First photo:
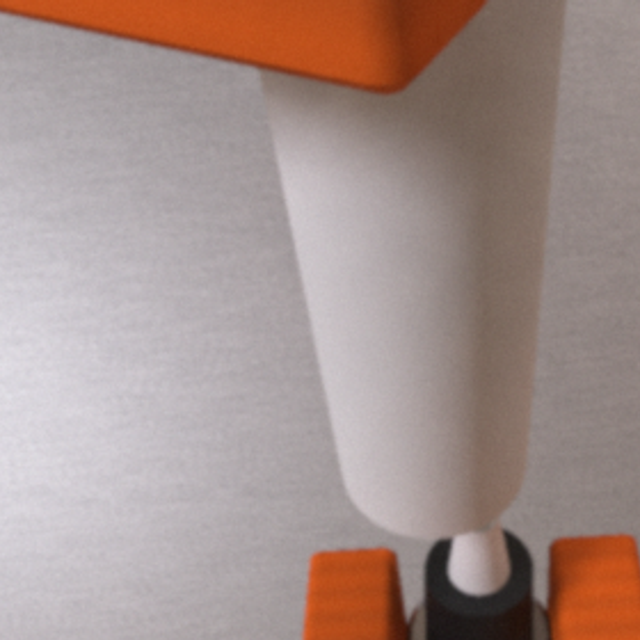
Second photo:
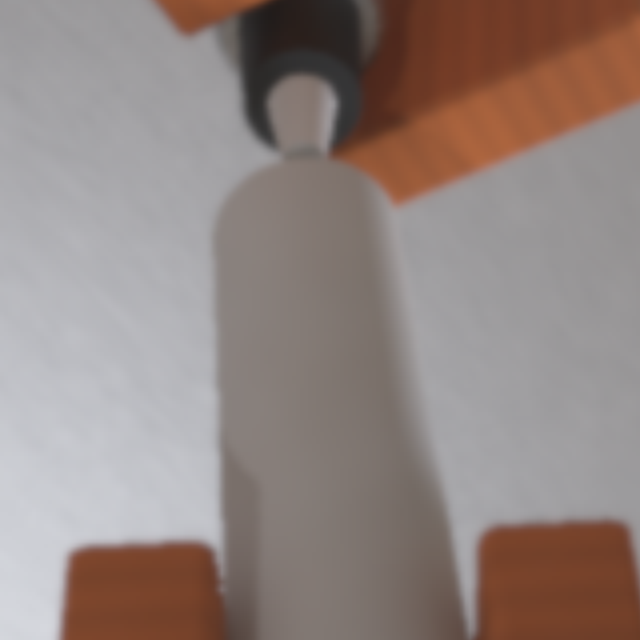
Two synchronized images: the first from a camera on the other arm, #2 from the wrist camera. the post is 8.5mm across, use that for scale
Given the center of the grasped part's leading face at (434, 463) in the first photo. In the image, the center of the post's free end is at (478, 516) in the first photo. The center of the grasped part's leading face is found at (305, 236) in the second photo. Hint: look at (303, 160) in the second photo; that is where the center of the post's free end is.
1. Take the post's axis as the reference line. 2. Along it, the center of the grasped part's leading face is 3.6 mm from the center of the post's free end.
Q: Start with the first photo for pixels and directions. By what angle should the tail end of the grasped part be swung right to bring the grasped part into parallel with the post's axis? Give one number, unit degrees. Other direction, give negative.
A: 0
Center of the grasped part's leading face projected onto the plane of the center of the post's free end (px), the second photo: (304, 202)
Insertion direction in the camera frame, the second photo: [-0.01, -0.73, 0.68]
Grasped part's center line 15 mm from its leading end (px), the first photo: (423, 278)

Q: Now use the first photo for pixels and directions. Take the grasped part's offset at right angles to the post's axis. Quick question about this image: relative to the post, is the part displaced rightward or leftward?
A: It's displaced leftward.

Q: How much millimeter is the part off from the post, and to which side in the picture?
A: 2.7 mm to the left

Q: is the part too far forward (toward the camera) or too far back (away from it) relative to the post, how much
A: too far back, 1.6 mm

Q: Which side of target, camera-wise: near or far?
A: Far.

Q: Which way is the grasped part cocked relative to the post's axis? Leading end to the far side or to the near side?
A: Far side
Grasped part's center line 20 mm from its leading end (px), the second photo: (327, 451)
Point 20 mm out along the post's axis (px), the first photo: (476, 263)
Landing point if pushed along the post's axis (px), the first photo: (436, 498)
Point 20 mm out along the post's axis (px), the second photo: (310, 372)
